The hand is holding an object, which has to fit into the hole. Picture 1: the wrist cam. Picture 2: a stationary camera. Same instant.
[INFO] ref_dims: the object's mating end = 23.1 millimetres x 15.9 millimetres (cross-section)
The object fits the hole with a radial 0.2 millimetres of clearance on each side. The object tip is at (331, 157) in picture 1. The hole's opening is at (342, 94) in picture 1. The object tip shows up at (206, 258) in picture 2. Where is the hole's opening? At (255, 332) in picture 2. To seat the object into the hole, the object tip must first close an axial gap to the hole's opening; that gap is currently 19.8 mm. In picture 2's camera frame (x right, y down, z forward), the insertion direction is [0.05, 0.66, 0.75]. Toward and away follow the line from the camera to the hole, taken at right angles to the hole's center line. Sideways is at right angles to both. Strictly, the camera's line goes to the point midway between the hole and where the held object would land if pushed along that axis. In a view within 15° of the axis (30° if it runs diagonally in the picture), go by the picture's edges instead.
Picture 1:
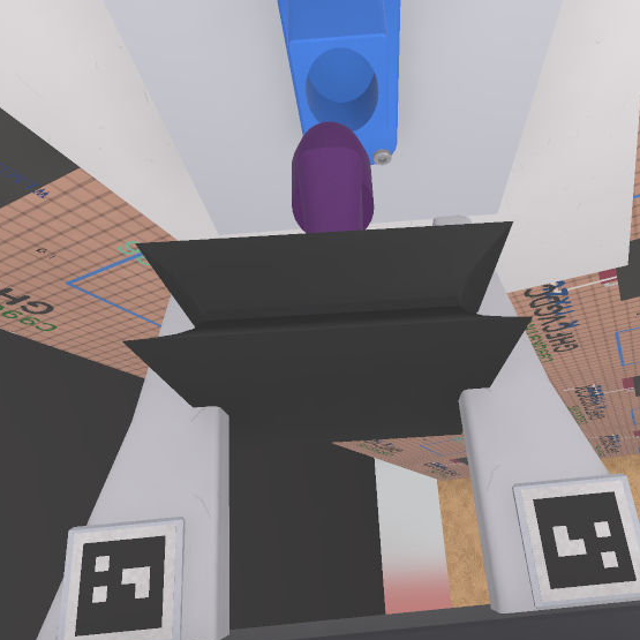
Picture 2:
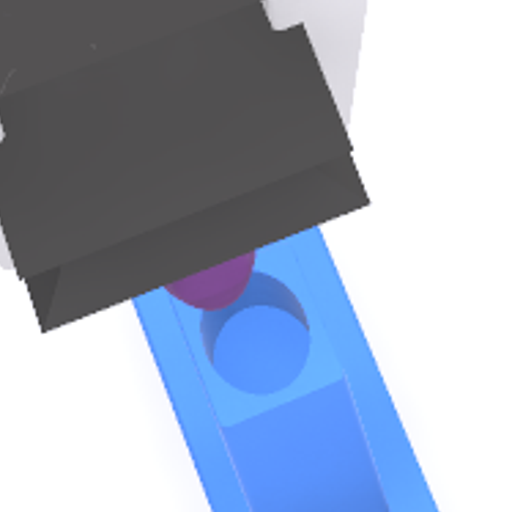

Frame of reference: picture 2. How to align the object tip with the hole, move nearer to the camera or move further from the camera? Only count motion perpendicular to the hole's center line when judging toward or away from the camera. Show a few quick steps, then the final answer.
Picture 2: tip at (206, 258), hole at (255, 332)
Picture 1: tip at (331, 157), hole at (342, 94)
Let g be the gap along the axis, d the offset away from picture 2's camera, and s the offset to the right in picture 2
s ≈ -3.2 mm
In picture 2 it looks 12.9 mm out along the axis: 0.56 g + 0.83 d = 12.9
In picture 1 it looks 11.7 mm out along the axis: 0.67 g - 0.74 d = 11.7
Solving: g = 19.8 mm, d = 2.2 mm
Final answer: nearer

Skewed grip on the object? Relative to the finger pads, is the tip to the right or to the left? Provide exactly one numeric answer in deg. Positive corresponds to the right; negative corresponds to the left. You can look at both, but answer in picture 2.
2

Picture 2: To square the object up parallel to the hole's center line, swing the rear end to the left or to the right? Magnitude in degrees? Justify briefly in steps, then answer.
Tip at (206, 258)
50 mm back along its center line: (133, 66)
If it were straight, that would be at (135, 65)
The difference has a component of 2.2 px to the left
At about 7.25 px/mm, that's 2.2 / 7.25 = 0.3 mm
Its rear end leans asin(0.3 / 50) = 0° that way
Final answer: 0°

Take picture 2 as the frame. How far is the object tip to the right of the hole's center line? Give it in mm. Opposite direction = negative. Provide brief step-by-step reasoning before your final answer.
Tip at (206, 258), hole at (255, 332)
Gap along the axis ≈ 19.8 mm
Pushed straight in, it lands at (231, 329)
Its miss has a component of 21.0 px to the left
Scale that way ≈ 6.67 px/mm
Offset = 21.0 / 6.67 = 3.1 mm
Final answer: -3.1

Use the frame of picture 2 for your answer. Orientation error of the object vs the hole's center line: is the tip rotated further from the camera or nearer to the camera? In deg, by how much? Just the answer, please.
0°

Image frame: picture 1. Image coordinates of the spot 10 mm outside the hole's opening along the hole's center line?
(344, 128)

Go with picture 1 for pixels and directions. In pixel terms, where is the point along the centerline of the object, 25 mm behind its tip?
(335, 262)

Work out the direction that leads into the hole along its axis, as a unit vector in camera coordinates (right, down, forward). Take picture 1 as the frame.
[-0.06, -0.91, 0.41]

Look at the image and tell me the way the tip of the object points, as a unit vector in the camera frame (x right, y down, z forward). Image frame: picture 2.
[0.05, 0.66, 0.75]

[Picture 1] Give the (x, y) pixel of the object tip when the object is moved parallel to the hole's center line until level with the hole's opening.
(327, 87)

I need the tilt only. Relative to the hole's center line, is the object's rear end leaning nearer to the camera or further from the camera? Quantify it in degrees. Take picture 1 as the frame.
0°
